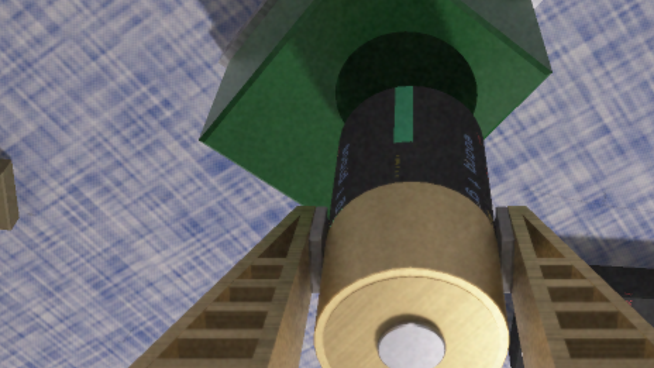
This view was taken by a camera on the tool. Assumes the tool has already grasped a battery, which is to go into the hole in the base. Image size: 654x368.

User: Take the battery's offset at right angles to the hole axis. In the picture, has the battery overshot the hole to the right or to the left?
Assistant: It has overshot to the right.
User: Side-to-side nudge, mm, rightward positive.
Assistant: -1.3 mm
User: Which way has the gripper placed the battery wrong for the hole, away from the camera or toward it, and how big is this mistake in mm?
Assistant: Away from the camera, 7.0 mm.
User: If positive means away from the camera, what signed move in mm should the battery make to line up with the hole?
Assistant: -7.0 mm
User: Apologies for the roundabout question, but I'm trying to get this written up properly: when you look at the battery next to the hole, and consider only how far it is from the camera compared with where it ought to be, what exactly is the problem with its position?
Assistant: It's too far from the camera
